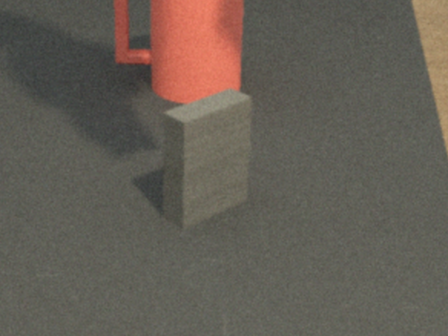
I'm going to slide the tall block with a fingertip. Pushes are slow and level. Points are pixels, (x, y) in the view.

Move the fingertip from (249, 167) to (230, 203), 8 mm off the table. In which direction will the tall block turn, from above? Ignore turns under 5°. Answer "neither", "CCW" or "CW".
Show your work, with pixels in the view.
In the view, it goes mostly down.
The center of mass is at (207, 158). Projected to the push's height, it's at (206, 198).
The push's line passes right of the center of mass.
Pushing down, right of the center of mass, turns it clockwise.
Answer: CW
